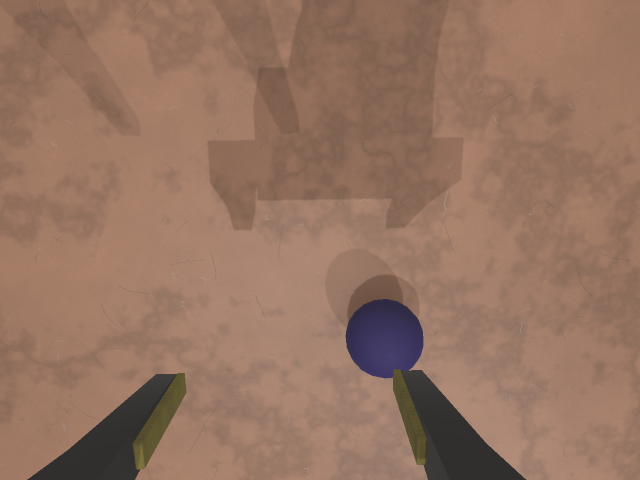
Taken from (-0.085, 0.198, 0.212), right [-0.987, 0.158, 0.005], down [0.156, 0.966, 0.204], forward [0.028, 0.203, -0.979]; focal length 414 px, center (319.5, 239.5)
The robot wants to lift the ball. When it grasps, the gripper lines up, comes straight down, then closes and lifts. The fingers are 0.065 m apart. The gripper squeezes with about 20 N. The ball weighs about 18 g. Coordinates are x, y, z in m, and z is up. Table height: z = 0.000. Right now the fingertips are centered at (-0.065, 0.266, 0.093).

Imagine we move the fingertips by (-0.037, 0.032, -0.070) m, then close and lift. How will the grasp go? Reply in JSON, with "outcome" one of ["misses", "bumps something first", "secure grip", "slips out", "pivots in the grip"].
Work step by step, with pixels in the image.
Open fingertips: (319, 352) and (450, 350)
Their height above the table: 0.023 m
Way in: clear.
The fingers overlap it by 0.015 m from their tips.
Width at the pads: 0.036 m
Once gripped, the pads press on it about 15° from head-on.
Weight: about 18 g
Center of mass: (384, 337), 0.006 m horizontally from the middle of where it's gripped
The pads can hold that.
Answer: {"outcome": "secure grip"}

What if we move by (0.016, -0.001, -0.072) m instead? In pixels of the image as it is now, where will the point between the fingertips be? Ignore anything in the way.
(266, 304)

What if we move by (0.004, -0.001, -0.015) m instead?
(279, 357)
